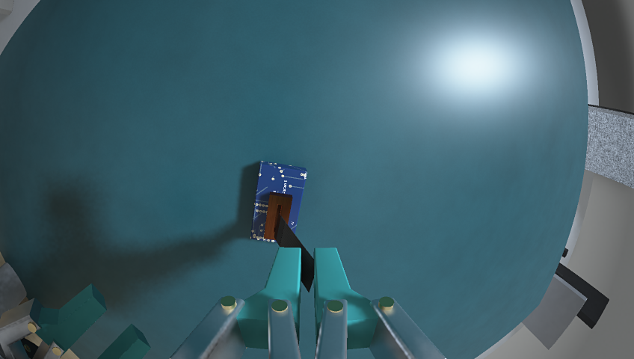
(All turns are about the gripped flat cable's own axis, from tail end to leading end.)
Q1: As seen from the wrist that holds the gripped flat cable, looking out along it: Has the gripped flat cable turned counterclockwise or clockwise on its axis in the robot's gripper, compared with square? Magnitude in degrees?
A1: Clockwise, 14°
